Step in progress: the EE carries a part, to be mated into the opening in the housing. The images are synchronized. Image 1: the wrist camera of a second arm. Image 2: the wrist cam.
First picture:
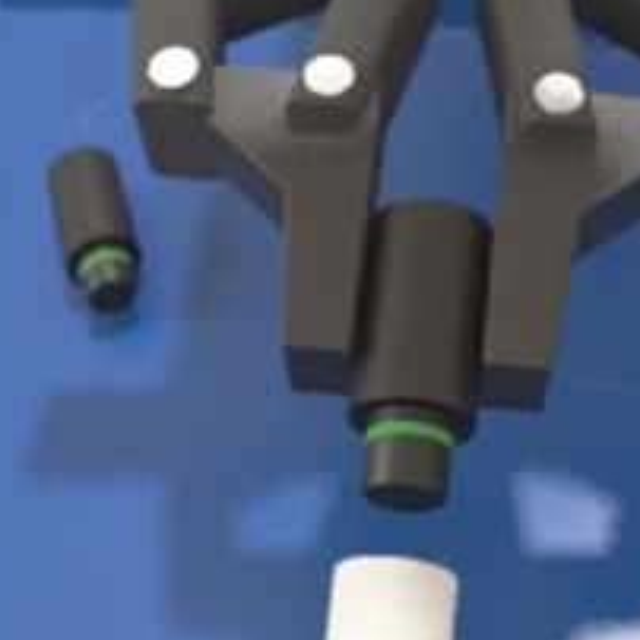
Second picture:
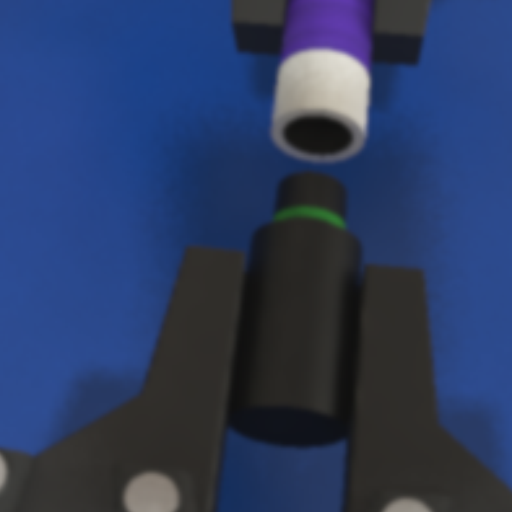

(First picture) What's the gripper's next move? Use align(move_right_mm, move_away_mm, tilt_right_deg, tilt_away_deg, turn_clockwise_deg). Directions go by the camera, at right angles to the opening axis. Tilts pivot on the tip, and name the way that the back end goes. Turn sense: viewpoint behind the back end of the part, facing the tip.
align(0.0, 0.0, 0, 0, 0)

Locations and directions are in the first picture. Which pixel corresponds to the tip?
[404, 498]

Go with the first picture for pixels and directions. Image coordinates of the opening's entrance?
[396, 576]

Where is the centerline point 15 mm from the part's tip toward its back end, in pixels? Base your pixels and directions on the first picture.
[420, 344]

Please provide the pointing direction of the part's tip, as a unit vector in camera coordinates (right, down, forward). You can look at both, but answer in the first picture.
[-0.09, 0.93, -0.35]

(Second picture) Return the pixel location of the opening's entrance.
[317, 135]

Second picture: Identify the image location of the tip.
[312, 189]

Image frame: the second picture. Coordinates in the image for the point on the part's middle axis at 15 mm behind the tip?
[299, 315]

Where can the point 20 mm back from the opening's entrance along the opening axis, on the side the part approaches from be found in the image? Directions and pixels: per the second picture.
[301, 296]

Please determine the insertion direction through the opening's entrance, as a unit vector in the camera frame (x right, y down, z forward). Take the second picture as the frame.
[0.08, -0.78, 0.62]

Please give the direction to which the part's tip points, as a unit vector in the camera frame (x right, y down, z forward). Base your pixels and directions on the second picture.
[0.08, -0.78, 0.62]

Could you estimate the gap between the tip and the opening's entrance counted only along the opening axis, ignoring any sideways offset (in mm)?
7.1 mm

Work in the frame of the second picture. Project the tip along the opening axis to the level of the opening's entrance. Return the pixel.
[317, 135]

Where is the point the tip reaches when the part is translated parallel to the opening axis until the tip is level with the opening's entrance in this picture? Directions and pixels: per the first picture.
[396, 576]
